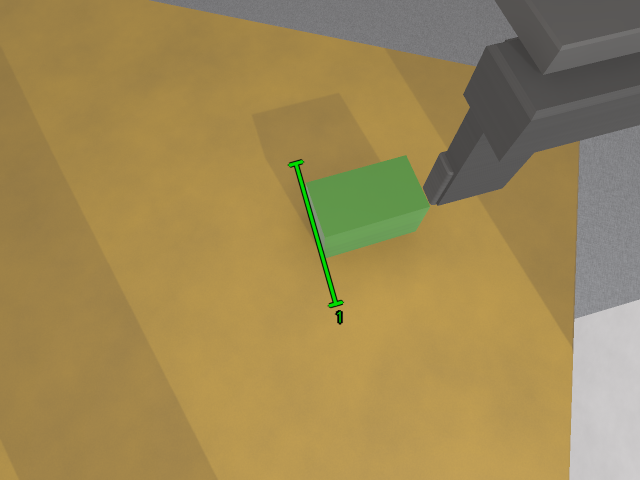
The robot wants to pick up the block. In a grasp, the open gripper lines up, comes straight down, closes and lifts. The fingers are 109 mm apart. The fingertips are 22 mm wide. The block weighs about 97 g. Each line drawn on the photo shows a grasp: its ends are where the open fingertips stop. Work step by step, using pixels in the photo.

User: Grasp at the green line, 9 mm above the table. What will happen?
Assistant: Open fingertips: [295, 163] and [335, 303]
Way in: clear.
The fingers overlap it by 31 mm from their tips.
Width at the pads: 39 mm
Once gripped, the pads press on it head-on.
Weight: about 97 g
Center of mass: [363, 208], 32 mm horizontally from the middle of where it's gripped
The pads can hold that.
Answer: It's held firmly, and lifts cleanly.
